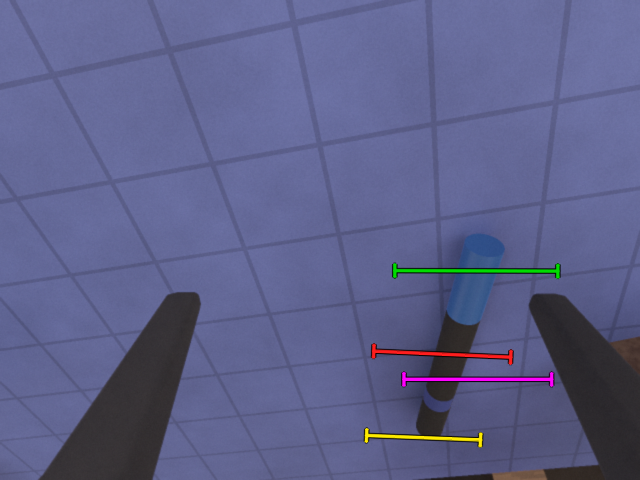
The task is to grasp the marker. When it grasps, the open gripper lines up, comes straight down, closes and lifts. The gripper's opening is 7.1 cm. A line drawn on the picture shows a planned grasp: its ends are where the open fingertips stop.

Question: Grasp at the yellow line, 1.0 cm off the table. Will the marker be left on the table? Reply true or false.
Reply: true
